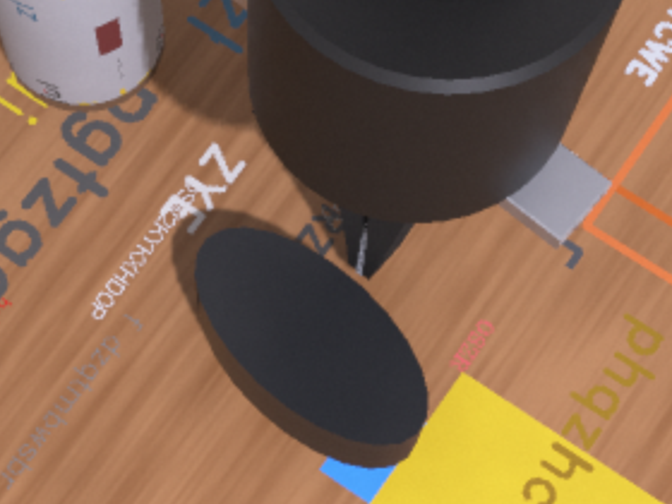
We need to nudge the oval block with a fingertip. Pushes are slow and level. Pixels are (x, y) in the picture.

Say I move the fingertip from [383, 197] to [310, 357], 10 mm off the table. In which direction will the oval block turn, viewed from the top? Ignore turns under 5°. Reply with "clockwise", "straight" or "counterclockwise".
straight
